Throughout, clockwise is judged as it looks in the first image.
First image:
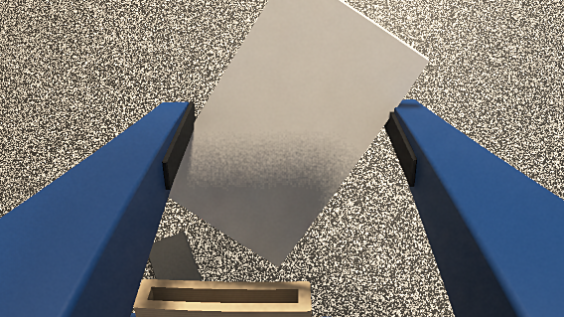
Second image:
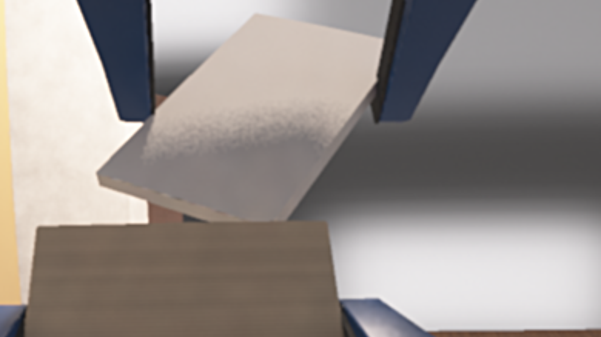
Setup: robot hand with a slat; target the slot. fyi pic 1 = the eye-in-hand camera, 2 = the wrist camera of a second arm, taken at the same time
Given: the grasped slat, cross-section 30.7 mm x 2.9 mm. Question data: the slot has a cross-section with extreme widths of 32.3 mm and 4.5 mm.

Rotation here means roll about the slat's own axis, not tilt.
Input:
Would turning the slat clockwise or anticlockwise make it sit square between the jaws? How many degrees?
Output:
9.1° anticlockwise
